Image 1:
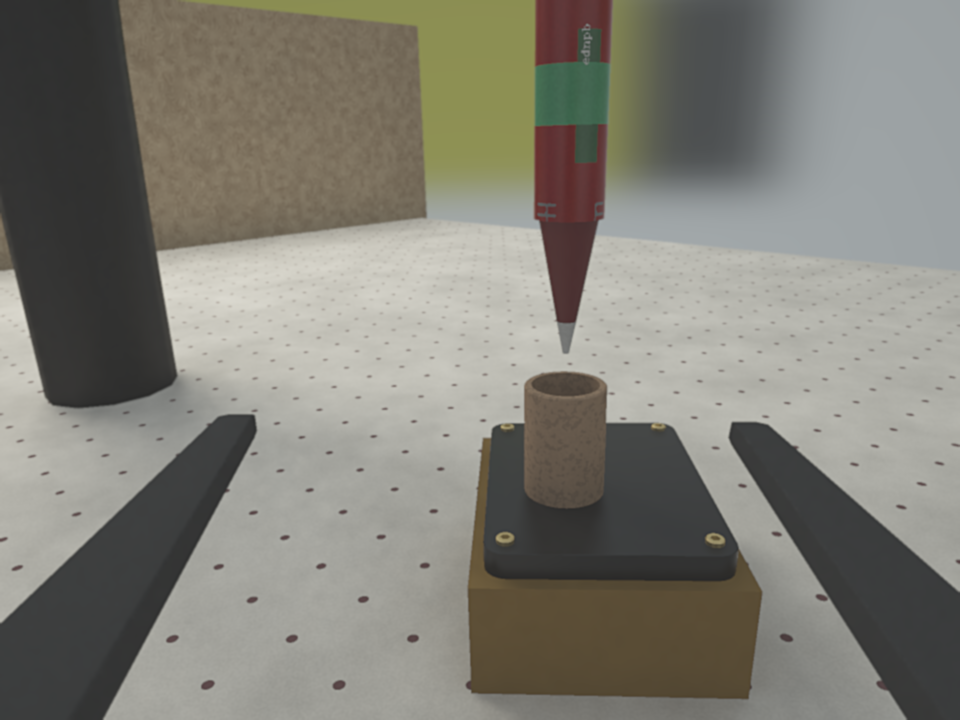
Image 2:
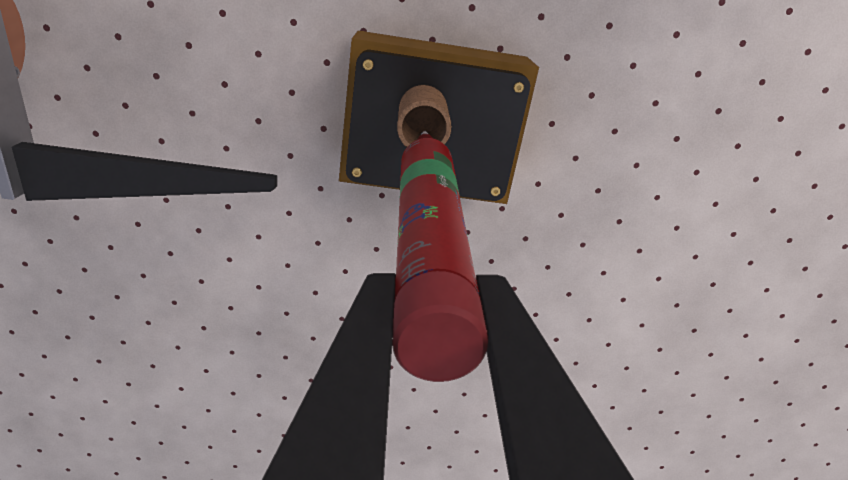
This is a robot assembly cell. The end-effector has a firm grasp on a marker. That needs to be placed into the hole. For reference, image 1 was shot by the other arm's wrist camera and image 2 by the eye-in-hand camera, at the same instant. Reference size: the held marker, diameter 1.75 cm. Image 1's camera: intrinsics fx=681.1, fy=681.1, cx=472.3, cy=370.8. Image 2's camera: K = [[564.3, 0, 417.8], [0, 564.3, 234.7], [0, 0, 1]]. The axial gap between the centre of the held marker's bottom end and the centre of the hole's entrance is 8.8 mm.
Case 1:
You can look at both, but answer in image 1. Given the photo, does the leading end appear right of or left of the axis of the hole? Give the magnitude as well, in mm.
0.1 mm left

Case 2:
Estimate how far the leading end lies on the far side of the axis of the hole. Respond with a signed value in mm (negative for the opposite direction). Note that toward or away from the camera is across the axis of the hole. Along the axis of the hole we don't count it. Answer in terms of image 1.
0.0

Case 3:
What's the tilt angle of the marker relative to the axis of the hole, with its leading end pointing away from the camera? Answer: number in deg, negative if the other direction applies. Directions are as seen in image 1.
0
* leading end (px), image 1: [565, 353]
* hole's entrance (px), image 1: [565, 384]
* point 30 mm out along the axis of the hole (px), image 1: [567, 273]
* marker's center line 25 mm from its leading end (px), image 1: [567, 258]
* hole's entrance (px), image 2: [424, 127]
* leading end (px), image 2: [424, 133]
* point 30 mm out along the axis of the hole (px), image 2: [425, 149]
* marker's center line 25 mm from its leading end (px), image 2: [426, 153]
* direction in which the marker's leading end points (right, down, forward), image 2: [-0.01, -0.45, 0.90]
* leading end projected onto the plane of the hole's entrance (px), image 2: [424, 127]
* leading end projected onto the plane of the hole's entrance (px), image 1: [565, 384]
